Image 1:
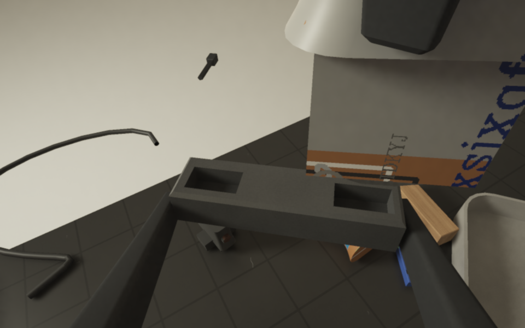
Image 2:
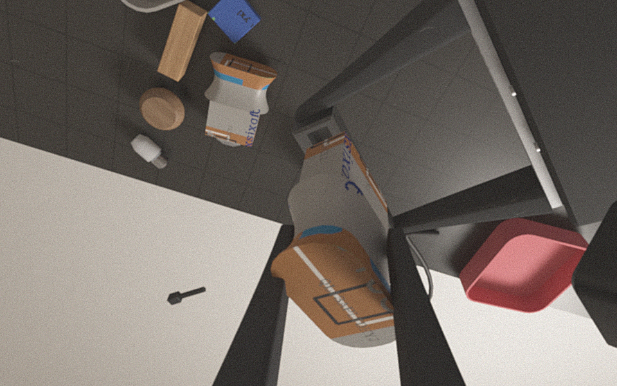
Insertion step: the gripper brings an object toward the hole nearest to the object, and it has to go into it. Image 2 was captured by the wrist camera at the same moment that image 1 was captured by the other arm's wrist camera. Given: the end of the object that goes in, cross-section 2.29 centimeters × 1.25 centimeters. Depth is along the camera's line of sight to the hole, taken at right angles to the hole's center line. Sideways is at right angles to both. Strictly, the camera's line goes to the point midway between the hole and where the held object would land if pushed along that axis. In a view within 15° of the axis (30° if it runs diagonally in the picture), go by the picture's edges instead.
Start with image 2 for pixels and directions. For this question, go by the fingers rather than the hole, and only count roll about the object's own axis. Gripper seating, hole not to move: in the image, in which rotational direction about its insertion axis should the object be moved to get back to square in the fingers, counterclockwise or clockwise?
Clockwise

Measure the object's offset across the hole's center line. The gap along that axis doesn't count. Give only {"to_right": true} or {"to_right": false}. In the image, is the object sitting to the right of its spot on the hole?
{"to_right": true}

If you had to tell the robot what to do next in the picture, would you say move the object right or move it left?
I'd say move it left.

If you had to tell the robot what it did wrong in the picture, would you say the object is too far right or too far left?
I'd say it's too far right.

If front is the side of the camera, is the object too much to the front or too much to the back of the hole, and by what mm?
Too much to the front, 6.8 mm.

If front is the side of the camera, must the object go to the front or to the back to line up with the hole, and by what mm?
To the back, 6.8 mm.

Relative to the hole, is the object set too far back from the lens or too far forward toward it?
Too far forward toward the lens, 6.8 mm.

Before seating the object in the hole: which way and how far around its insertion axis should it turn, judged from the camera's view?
clockwise 3.0°

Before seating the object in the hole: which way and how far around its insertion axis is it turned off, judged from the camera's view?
counterclockwise 3.0°

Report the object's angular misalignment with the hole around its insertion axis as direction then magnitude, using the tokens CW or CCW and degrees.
CCW 3.0
